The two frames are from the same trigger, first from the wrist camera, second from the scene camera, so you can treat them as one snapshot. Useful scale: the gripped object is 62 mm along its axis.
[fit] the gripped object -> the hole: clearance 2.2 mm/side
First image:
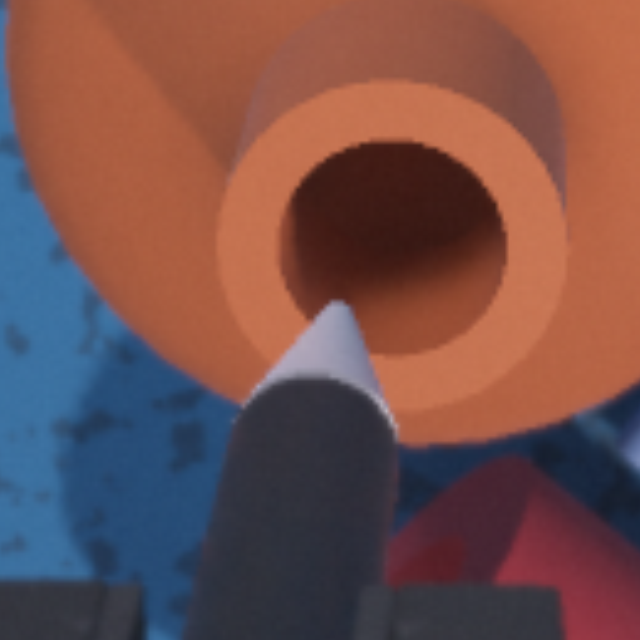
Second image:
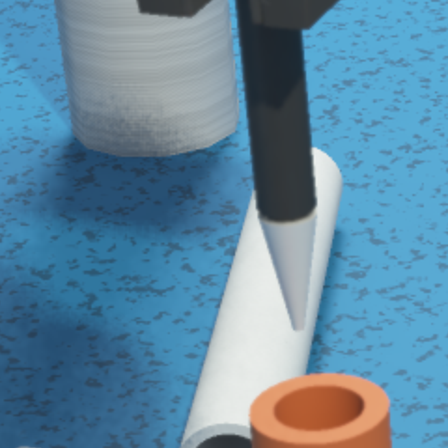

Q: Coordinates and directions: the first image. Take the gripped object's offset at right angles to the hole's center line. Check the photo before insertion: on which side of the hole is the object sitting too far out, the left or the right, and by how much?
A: The left, 2 mm

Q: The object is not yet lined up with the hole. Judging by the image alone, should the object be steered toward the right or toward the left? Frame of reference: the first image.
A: Toward the right
